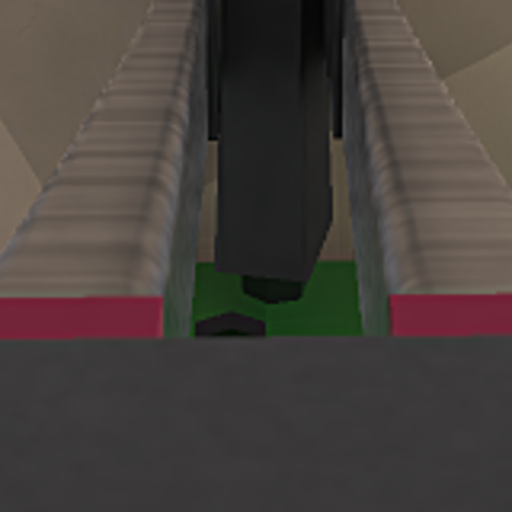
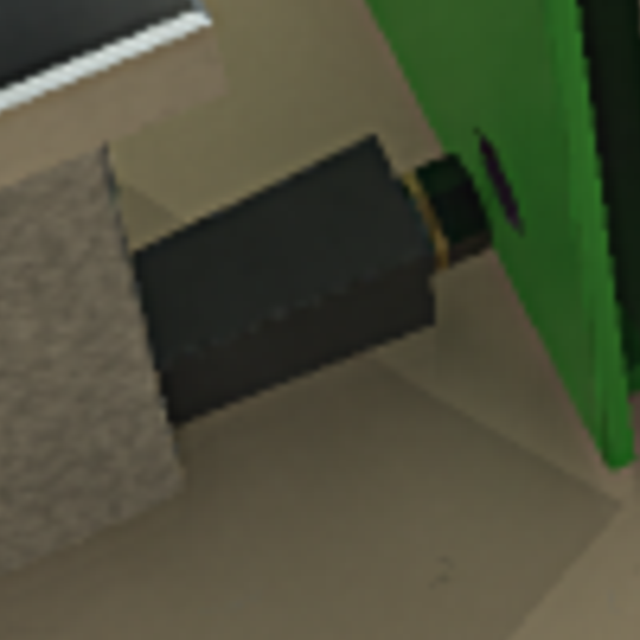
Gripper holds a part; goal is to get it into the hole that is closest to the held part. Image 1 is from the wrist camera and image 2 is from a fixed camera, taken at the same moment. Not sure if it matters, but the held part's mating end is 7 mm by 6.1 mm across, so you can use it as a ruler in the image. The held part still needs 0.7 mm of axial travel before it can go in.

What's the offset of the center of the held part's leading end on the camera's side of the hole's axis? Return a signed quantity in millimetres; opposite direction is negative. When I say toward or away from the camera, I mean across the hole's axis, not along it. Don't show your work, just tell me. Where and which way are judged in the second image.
-8.3
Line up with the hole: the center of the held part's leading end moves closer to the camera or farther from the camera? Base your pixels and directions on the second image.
closer
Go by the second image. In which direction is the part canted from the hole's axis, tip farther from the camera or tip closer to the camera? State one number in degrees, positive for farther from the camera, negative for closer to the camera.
0
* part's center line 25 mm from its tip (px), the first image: (274, 55)
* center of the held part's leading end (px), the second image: (474, 199)
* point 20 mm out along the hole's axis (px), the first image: (227, 142)
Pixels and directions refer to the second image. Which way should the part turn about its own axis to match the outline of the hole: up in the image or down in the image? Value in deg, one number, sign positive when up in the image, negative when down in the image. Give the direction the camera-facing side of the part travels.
13
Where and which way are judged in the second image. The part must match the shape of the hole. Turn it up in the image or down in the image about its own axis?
up
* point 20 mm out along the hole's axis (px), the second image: (210, 309)
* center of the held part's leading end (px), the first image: (275, 287)
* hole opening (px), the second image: (500, 184)
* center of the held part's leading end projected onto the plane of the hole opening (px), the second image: (484, 195)
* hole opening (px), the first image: (229, 333)
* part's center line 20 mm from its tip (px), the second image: (192, 323)
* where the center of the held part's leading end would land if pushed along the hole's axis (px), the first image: (275, 293)
